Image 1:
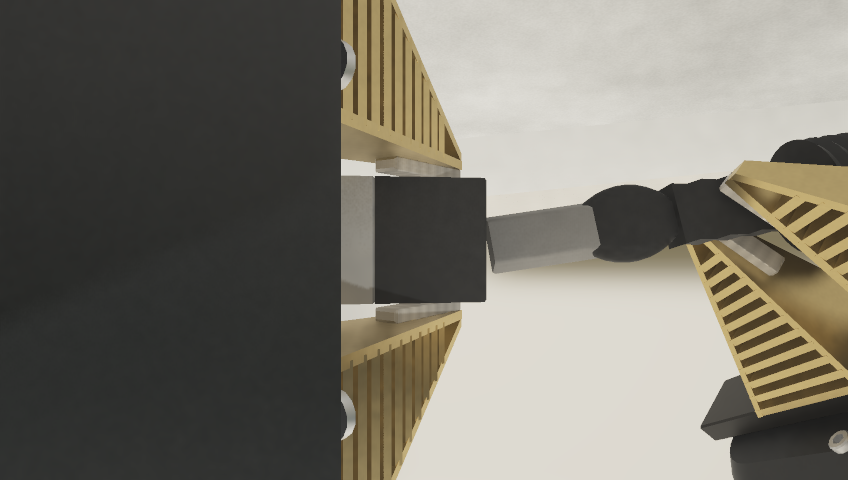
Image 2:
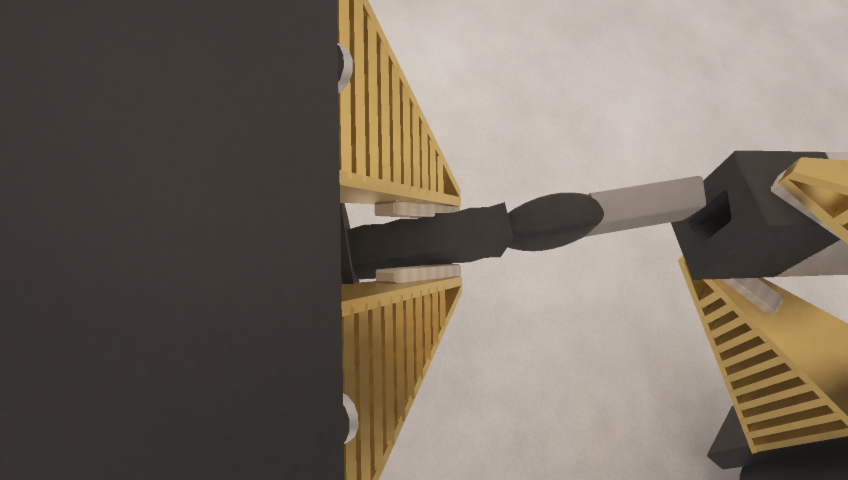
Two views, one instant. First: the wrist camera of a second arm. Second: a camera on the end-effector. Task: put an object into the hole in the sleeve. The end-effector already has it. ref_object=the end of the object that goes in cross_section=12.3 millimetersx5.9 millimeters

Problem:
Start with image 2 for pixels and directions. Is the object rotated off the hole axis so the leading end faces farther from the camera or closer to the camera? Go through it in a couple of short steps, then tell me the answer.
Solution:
If it were straight, the object would be seen about 52° from end-on
It's seen about 57° from end-on
Its back end leans 57 - 52 = 5° farther from the camera, so its leading end points closer to the camera
So: closer
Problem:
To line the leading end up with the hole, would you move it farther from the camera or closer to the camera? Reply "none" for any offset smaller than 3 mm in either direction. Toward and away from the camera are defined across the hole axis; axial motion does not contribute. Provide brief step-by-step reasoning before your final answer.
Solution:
Image 2: leading end at (690, 200), hole at (711, 218)
Image 1: leading end at (489, 244), hole at (476, 239)
Let g be the gap along the axis, d the offset away from image 2's camera, and s the offset downward in image 2
s ≈ -3.8 mm
In image 2 it looks 3.7 mm out along the axis: 0.77 g + 0.64 d + 0.01 s = 3.7
In image 1 it looks 2.7 mm out along the axis: 0.97 g - 0.12 d + 0.2 s = 2.7
Solving: g = 3.7 mm, d = 1.3 mm
So: none
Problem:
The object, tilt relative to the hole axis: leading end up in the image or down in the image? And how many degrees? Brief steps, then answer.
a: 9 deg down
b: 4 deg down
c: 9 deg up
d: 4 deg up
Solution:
Leading end at (690, 200)
50 mm back along its center line: (447, 240)
If it were straight, that would be at (448, 200)
The difference has a component of 40.0 px down in the image
At about 5.31 px/mm, that's 40.0 / 5.31 = 7.5 mm
Its back end leans asin(7.5 / 50) = 9° that way, so its leading end points up in the image
So: c
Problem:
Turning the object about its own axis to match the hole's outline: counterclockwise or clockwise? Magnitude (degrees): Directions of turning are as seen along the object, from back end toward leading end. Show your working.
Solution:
Across its leading end, its midline runs from (685, 187) to (694, 213)
Matched to the hole, that would run from (684, 188) to (696, 211)
So it's rolled about 11° clockwise
So: 11 deg counterclockwise
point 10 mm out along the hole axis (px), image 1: (524, 239)
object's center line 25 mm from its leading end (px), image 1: (606, 226)
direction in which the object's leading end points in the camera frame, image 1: [-0.99, 0.15, -0.05]
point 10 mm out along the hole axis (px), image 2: (666, 219)
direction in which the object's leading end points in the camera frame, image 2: [0.98, -0.16, 0.09]
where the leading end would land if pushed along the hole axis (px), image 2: (706, 200)
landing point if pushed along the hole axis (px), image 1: (471, 244)
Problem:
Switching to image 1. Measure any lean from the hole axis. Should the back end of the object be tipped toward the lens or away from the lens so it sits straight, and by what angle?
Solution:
Away from the lens, 5°
